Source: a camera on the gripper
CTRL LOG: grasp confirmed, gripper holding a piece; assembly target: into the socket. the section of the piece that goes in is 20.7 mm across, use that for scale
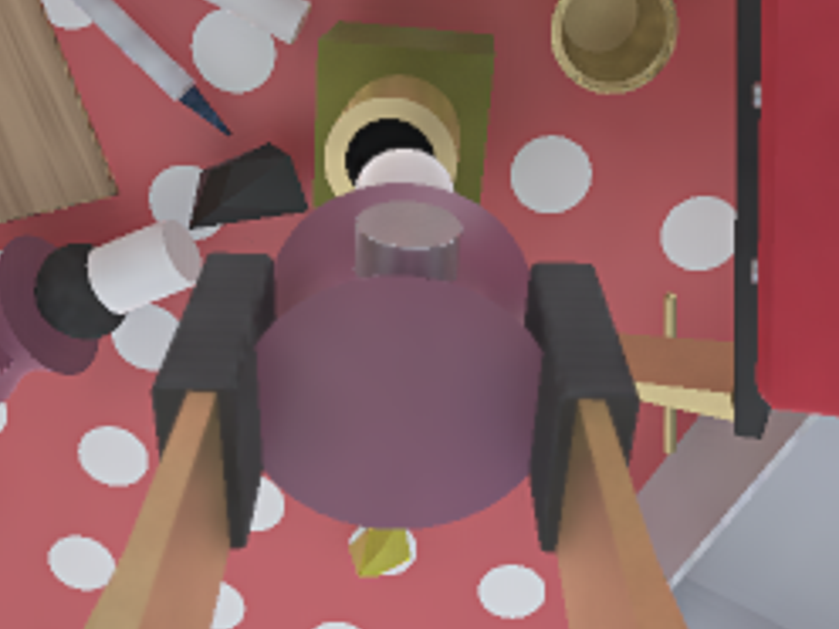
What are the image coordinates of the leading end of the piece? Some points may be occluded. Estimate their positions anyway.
[404, 192]
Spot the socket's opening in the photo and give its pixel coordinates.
[390, 163]
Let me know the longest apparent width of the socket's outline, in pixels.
92 px
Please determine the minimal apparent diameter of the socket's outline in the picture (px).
87 px
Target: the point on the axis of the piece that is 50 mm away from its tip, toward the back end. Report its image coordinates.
[401, 318]
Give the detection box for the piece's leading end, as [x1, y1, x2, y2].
[358, 149, 451, 234]
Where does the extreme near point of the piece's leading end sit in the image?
[418, 151]
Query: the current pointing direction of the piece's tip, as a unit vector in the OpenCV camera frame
[-0.03, -0.48, 0.88]
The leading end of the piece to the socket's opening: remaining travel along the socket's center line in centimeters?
Unclear at this size: about 1.10 to 3.40 cm. A closer look would help.
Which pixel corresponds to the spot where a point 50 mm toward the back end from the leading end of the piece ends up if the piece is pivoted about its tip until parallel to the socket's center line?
[378, 287]
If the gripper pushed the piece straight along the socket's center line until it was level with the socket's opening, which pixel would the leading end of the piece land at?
[412, 165]
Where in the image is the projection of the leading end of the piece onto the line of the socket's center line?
[380, 190]
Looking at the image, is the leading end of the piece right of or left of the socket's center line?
right
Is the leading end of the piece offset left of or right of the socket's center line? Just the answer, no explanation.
right
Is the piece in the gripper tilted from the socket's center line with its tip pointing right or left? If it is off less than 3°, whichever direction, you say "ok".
left
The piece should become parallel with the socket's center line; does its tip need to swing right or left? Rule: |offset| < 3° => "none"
right
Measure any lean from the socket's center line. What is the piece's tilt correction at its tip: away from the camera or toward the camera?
The tip needs 5° away from the camera.
